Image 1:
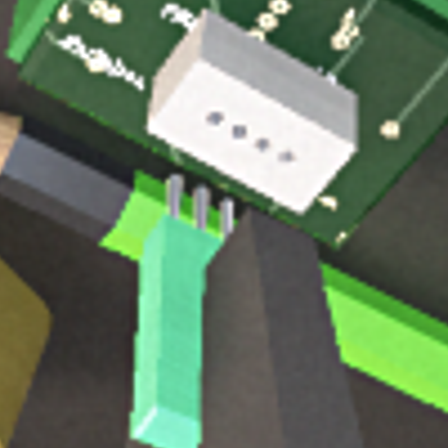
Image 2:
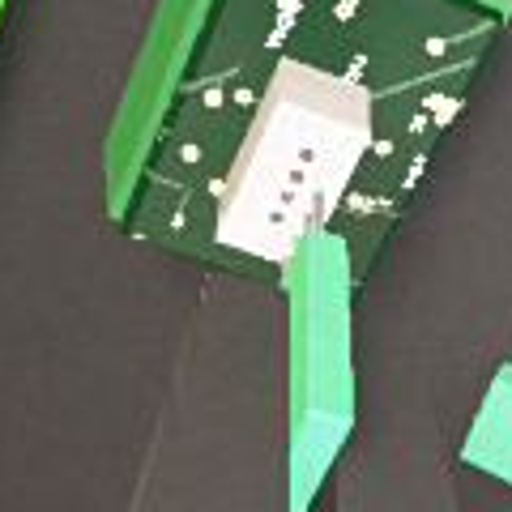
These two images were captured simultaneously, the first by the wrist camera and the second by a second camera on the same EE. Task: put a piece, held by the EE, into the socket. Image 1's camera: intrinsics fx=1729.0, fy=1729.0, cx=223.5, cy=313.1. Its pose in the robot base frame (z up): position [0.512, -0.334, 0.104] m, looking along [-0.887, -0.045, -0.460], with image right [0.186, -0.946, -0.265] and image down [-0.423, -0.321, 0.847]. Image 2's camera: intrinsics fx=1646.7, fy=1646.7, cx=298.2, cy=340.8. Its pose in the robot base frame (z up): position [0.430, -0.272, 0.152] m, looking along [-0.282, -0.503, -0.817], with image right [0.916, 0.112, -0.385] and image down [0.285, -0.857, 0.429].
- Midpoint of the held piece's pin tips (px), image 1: (214, 197)
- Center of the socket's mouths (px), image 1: (251, 139)
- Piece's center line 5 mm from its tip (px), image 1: (214, 234)
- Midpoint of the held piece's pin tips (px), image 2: (302, 227)
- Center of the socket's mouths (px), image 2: (291, 188)
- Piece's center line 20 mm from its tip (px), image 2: (302, 378)
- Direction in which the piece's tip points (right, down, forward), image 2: [0.00, -0.65, 0.76]
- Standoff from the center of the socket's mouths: 11.1 mm
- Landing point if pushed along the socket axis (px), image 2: (304, 162)
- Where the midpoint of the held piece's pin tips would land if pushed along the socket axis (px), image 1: (222, 122)

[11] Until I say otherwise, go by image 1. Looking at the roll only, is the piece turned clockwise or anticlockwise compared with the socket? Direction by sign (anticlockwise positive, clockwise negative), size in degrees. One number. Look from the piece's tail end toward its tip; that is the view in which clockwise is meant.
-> 1.9

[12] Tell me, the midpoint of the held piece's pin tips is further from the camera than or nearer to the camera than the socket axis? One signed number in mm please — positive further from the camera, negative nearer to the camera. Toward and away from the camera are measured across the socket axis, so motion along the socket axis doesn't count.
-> -1.5

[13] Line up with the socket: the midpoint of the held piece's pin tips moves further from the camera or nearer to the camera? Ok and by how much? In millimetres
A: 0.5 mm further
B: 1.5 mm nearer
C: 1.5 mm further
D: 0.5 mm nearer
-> C

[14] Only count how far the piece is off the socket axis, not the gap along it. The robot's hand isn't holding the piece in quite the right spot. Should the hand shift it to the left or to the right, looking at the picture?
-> It should shift it to the right.

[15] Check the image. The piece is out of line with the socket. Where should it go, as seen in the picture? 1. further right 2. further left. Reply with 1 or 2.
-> 1

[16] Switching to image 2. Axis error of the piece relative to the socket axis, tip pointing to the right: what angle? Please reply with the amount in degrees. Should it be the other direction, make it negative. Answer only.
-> -1.1

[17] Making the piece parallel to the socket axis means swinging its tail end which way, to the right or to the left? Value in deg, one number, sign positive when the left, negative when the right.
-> 1.1
